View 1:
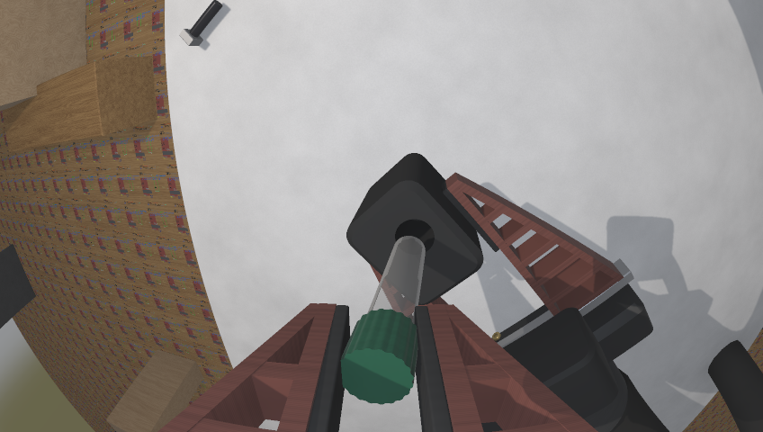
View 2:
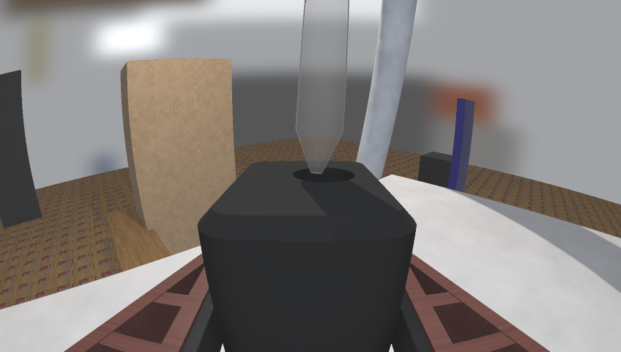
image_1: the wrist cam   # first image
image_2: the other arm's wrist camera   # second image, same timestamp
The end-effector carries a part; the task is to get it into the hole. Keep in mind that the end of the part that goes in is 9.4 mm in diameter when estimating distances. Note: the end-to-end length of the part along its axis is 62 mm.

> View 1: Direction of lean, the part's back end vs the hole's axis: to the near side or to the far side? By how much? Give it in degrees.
Near side, 7°
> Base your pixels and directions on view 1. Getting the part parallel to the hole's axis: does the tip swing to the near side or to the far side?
Near side
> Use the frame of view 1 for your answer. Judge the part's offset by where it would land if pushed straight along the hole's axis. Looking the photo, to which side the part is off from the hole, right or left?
Left
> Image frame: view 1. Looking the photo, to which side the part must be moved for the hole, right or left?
Right
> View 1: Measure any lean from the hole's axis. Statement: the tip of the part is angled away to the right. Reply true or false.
true
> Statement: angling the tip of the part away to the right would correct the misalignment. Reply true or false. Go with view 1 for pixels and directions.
false
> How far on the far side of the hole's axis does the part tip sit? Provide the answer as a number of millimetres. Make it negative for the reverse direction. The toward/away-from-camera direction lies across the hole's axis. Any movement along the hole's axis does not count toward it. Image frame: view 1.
1.3
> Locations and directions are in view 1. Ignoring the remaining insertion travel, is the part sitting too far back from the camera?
Yes.
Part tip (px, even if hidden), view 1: (411,241)
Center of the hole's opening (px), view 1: (414,237)
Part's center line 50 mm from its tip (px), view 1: (387,333)
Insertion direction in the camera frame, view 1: [0.15, -0.41, 0.90]
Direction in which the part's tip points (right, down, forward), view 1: [0.18, -0.29, 0.94]
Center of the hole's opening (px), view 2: (323,174)
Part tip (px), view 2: (316,172)
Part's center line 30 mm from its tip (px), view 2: (325,28)
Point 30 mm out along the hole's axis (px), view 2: (324,24)
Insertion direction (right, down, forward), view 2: [0.00, 0.96, 0.27]
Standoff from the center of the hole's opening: 0.3 mm
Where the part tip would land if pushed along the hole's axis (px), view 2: (316,174)
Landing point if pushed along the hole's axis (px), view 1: (411,240)
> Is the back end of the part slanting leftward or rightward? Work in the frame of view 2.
It slants rightward.
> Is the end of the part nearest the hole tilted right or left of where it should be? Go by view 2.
left
